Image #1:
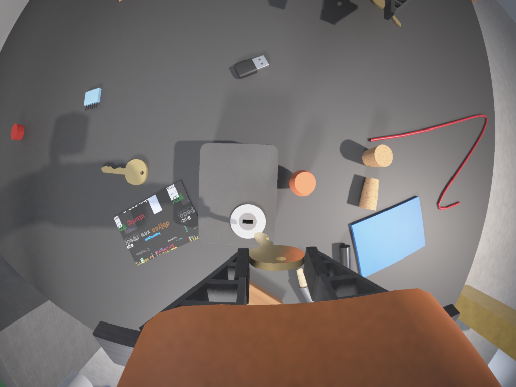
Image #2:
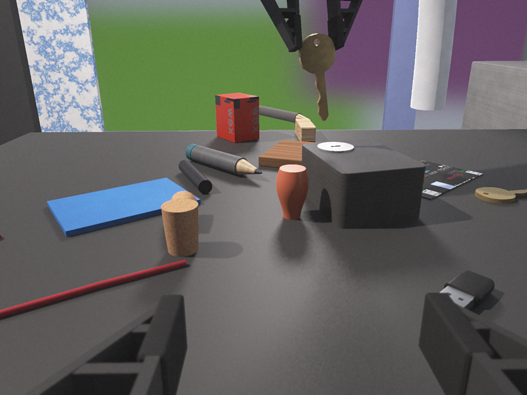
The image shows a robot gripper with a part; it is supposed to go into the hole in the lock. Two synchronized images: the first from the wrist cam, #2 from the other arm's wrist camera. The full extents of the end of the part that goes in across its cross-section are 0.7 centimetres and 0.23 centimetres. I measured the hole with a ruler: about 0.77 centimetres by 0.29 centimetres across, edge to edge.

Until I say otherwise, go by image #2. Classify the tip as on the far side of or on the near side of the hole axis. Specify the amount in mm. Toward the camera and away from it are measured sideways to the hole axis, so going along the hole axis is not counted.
Far side, 1.1 mm
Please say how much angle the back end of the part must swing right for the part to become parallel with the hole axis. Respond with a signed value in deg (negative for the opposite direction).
8
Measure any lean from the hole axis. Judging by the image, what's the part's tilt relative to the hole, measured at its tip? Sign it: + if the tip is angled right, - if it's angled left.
8°
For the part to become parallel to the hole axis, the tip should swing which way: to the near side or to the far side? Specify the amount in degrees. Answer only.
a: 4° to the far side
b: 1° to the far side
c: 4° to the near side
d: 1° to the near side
c
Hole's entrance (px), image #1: (247, 221)
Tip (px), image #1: (259, 234)
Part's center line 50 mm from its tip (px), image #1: (279, 260)
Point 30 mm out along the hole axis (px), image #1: (246, 230)
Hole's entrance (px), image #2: (335, 146)
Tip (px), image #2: (323, 120)
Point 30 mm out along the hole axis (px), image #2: (337, 103)
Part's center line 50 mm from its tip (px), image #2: (316, 45)
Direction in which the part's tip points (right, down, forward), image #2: [0.15, 0.91, 0.39]
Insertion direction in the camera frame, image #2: [0.01, 0.93, 0.35]
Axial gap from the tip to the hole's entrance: 17.8 mm
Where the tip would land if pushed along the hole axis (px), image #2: (322, 145)
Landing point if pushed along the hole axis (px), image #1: (258, 228)
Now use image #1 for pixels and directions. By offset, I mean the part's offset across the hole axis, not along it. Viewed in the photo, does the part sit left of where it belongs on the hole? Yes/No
No
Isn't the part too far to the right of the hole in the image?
Yes
